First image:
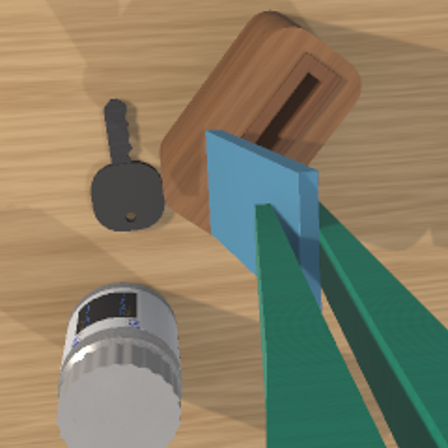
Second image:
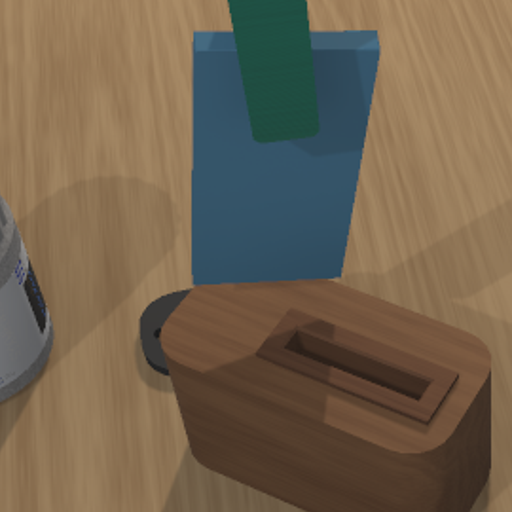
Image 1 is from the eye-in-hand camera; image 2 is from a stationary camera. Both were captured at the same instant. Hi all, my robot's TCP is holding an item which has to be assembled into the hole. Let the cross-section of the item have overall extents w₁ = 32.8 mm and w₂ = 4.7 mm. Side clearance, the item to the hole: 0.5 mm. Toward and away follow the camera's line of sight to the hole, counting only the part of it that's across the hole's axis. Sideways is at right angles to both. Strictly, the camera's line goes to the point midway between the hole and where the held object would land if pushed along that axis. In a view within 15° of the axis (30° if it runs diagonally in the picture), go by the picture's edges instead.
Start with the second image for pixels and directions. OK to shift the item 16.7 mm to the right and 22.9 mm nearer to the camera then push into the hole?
Not yet. Swing the item's back end 9° to the left and 10° further from the camera, pivoting on its leading end. Twist it 37° clockwise, as seen from its back end. Then make that move, and push it straight in.
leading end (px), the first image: [215, 181]
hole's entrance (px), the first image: [283, 120]
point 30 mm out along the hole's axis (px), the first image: [303, 149]
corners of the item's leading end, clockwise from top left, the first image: [205, 130], [220, 129], [225, 231], [210, 233]
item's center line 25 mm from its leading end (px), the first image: [239, 198]
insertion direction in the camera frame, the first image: [-0.11, -0.30, 0.95]
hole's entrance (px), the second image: [356, 362]
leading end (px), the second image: [266, 273]
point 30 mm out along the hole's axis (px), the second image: [346, 270]
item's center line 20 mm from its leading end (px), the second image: [271, 221]
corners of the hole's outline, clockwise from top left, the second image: [297, 328], [430, 380], [418, 399], [283, 345]
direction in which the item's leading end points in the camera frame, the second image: [-0.19, 0.51, 0.84]
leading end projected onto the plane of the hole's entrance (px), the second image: [271, 296]
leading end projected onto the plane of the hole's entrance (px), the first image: [212, 173]

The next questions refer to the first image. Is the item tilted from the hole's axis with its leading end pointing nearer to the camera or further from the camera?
further

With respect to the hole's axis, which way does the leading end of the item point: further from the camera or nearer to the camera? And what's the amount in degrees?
4° further
